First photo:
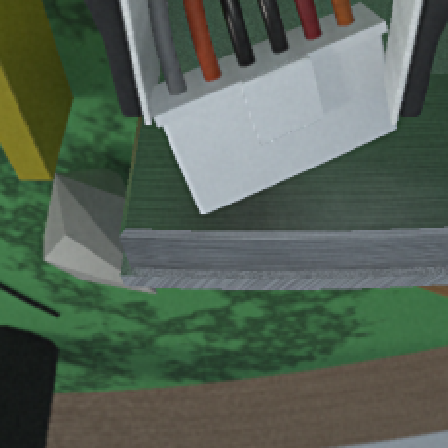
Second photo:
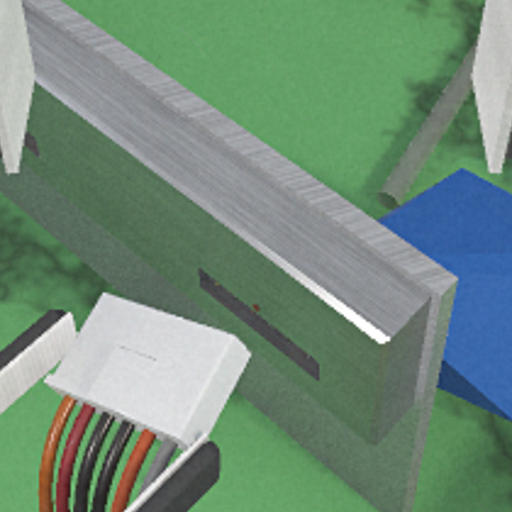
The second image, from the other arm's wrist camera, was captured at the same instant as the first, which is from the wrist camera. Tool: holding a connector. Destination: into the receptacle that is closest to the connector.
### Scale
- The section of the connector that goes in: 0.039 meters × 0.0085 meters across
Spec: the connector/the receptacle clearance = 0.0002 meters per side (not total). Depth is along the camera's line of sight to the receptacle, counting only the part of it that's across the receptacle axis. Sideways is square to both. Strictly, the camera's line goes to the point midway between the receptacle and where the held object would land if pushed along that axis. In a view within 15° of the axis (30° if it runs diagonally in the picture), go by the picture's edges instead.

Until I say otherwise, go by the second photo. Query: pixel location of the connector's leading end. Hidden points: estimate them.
(174, 321)
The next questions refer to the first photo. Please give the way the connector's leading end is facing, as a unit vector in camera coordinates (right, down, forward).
[0.24, 0.82, 0.52]
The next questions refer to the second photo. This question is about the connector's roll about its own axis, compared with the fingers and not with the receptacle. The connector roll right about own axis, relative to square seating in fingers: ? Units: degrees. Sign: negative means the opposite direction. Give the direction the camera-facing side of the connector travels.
-21
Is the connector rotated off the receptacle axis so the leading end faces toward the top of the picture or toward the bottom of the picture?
up
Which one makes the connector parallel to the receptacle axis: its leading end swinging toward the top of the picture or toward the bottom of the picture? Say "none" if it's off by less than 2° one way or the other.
down
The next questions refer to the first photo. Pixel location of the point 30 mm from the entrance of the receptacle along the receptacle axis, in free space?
(290, 24)
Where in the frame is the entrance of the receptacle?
(287, 117)
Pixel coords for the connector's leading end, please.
(294, 159)
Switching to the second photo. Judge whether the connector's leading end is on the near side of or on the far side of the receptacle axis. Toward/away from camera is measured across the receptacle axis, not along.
near side
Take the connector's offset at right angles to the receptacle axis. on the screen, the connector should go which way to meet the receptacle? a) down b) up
a
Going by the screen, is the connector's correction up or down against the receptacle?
The correction is down on the screen.
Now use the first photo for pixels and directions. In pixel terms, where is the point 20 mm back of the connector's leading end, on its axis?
(268, 70)
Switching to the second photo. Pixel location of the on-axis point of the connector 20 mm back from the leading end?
(126, 405)
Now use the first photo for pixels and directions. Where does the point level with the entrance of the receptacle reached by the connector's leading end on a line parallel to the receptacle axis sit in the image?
(291, 230)
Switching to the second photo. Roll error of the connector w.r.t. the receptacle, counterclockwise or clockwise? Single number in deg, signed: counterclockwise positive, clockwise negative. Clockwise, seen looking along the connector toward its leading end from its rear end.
+22
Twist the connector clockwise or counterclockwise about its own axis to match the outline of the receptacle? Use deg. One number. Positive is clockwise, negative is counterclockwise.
+22
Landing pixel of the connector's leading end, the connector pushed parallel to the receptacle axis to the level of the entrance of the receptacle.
(254, 248)
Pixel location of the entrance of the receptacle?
(257, 323)
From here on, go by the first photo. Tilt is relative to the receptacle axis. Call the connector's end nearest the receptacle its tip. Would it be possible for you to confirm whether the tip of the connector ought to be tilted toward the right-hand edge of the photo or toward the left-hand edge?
It ought to be tilted toward the left-hand edge.
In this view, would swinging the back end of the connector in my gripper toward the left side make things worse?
Yes
